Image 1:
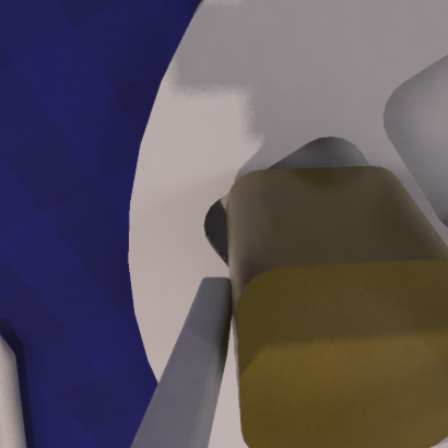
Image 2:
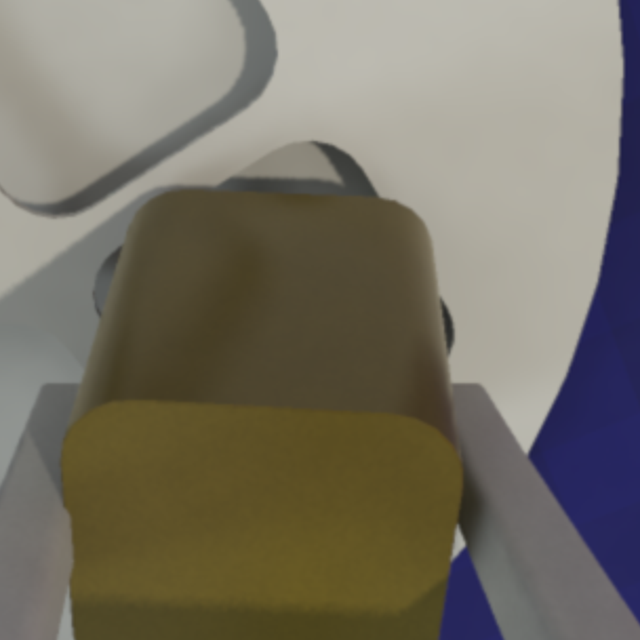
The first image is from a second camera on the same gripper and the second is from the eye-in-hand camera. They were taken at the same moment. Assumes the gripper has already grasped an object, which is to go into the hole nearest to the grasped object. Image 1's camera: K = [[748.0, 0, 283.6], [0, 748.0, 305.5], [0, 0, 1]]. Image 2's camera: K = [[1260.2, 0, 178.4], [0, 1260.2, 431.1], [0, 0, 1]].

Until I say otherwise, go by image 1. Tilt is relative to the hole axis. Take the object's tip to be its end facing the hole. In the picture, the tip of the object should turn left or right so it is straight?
right
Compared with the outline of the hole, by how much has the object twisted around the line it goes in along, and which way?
Clockwise, 33.6°.
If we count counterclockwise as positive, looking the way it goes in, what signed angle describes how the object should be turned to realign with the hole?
33.6°
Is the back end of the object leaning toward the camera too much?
Yes
